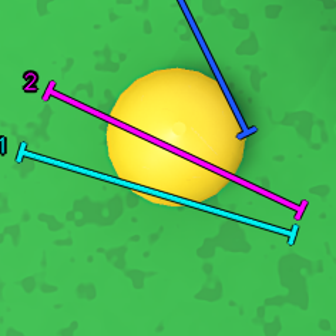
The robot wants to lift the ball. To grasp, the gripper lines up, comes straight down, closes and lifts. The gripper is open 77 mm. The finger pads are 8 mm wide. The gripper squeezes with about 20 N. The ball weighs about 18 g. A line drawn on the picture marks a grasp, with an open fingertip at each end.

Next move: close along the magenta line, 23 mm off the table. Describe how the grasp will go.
It's held firmly, and lifts cleanly.
